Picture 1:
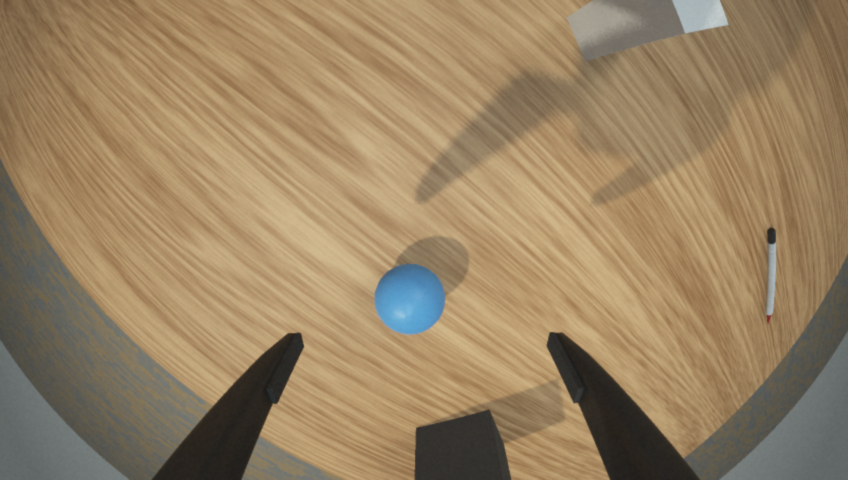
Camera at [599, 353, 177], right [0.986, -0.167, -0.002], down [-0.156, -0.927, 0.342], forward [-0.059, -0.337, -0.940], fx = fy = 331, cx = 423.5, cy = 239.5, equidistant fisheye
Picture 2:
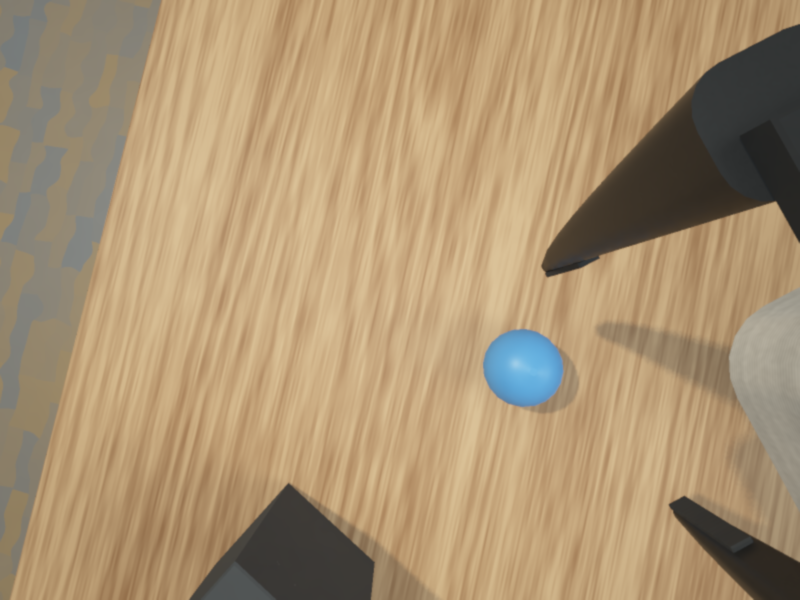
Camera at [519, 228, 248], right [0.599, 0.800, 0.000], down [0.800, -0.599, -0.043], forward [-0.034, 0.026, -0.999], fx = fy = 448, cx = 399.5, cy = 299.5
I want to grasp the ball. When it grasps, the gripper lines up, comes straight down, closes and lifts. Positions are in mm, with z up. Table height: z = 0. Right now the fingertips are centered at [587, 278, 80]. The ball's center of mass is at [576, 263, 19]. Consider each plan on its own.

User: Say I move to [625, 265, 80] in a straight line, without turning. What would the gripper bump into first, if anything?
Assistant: Nothing

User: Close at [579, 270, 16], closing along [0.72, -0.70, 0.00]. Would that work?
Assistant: Yes.

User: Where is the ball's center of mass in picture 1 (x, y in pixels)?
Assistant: [409, 299]

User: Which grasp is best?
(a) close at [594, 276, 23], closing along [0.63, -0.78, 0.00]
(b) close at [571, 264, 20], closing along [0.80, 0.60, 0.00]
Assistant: (b)

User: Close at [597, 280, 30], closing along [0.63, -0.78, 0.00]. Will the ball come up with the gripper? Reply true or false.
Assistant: false

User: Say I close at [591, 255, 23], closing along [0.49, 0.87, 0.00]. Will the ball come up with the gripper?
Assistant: No.

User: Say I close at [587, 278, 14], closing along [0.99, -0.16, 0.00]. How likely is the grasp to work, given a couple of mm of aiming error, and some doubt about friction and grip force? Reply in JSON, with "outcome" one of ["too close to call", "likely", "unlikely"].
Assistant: {"outcome": "unlikely"}

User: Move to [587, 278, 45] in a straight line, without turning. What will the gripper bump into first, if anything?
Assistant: Nothing

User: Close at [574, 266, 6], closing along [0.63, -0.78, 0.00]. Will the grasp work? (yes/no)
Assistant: yes

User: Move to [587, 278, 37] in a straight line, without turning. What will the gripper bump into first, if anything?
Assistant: Nothing
